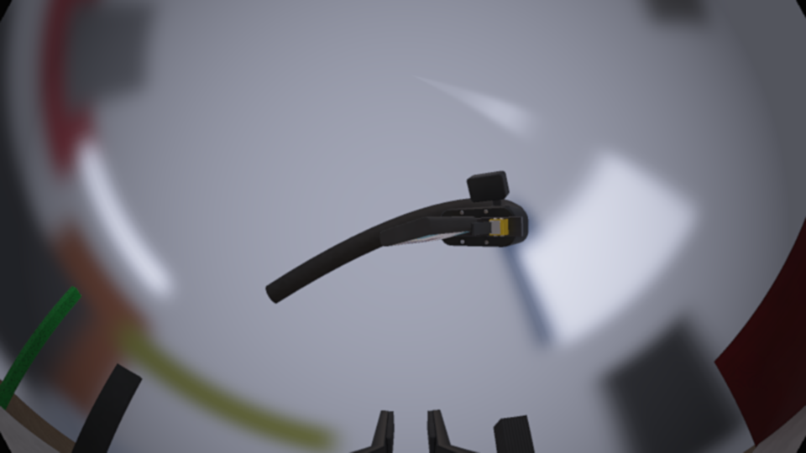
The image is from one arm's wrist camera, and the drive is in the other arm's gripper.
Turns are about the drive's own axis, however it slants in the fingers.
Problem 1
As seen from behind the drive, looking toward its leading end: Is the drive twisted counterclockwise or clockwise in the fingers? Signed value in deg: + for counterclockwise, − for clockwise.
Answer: -13
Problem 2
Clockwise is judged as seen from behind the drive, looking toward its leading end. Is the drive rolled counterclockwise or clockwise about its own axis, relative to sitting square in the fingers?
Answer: clockwise
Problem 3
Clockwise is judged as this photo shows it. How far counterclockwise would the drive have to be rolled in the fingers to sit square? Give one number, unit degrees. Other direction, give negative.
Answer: -13
